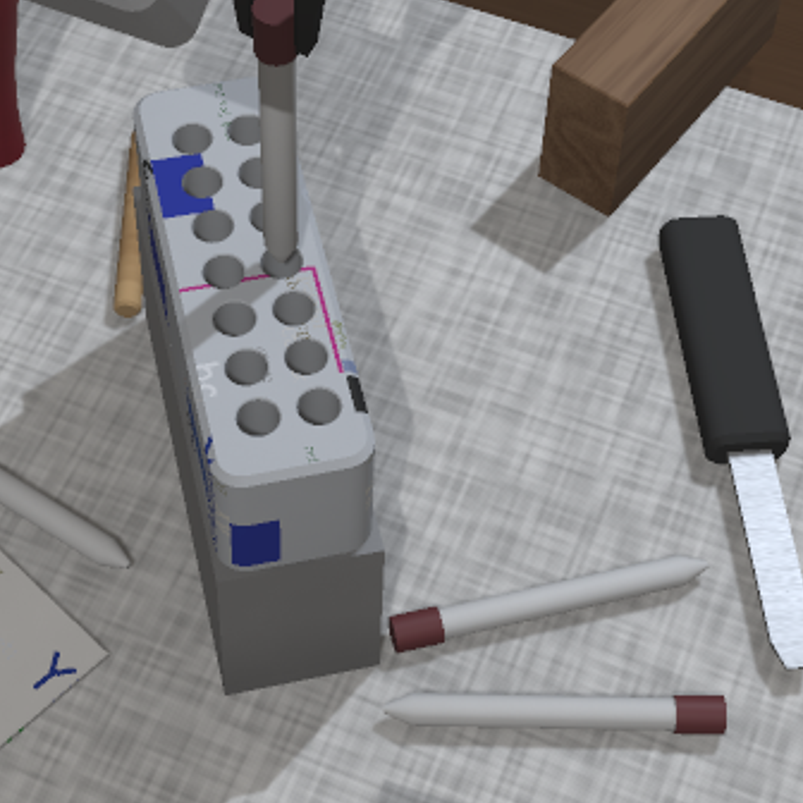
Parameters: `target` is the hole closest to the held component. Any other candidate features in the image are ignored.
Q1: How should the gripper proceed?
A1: It's lined up and straight, so guide it straight in.
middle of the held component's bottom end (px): [281, 259]
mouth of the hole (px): [281, 261]
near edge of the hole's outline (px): [281, 277]
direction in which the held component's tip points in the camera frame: [-0.02, 0.60, 0.80]
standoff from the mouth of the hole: 0.5 mm
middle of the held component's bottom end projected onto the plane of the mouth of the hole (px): [281, 261]
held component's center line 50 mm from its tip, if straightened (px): [278, 125]
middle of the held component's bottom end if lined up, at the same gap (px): [281, 259]
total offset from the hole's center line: 0.0 mm
